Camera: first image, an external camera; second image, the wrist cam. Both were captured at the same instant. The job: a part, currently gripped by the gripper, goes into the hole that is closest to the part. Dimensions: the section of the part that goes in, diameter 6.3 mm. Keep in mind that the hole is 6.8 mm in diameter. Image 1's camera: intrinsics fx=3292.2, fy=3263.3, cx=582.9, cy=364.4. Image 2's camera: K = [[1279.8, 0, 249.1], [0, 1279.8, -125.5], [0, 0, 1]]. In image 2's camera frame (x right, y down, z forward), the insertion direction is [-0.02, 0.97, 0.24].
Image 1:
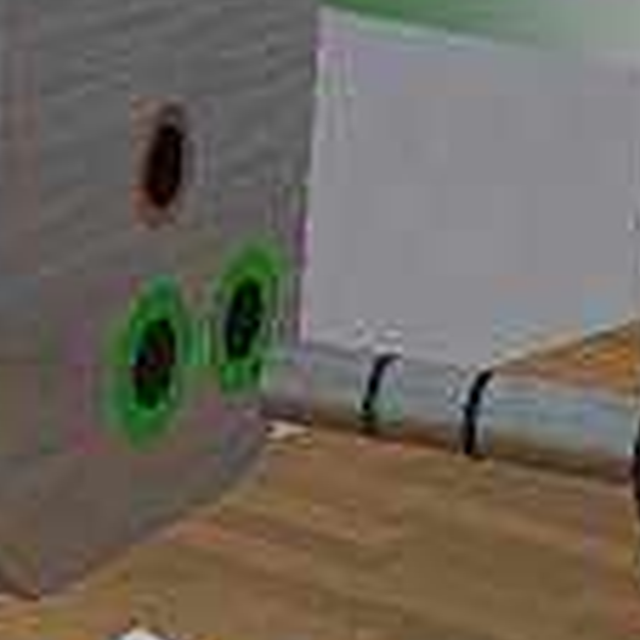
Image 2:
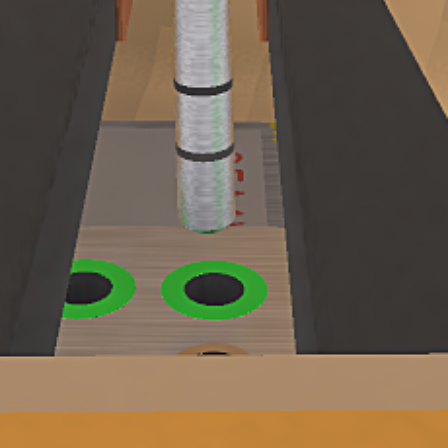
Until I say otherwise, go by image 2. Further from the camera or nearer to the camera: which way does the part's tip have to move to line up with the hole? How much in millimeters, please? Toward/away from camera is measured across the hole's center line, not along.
0 mm
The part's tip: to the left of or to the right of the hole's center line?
left
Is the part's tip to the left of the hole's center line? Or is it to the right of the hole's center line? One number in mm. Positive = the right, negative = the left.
-1
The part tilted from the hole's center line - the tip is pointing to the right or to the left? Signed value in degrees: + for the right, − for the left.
2
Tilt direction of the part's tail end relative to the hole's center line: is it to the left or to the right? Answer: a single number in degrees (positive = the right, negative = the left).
-2
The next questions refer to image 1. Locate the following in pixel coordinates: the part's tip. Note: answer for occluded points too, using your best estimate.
[262, 375]
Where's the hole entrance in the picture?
[154, 363]
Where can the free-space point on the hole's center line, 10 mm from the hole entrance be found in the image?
[279, 386]
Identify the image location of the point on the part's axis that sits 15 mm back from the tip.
[457, 410]
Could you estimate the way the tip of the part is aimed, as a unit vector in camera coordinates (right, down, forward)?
[-0.95, -0.17, 0.27]
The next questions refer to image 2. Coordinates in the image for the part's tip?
[206, 224]
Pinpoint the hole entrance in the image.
[214, 289]
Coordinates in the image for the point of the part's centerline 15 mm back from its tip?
[203, 97]
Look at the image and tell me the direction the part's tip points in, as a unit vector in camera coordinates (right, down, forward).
[0.02, 0.97, 0.23]
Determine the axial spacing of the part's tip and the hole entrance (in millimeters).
8 mm
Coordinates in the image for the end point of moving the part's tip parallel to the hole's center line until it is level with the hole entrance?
[205, 290]
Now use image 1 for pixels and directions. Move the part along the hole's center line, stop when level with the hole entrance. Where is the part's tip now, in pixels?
[160, 357]
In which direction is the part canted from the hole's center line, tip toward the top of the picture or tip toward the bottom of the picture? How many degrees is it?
0 deg
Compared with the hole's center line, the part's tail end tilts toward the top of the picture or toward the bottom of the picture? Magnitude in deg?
0 deg
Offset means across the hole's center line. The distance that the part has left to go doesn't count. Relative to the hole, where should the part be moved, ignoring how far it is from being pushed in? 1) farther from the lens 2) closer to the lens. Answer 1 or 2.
2
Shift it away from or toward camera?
Toward
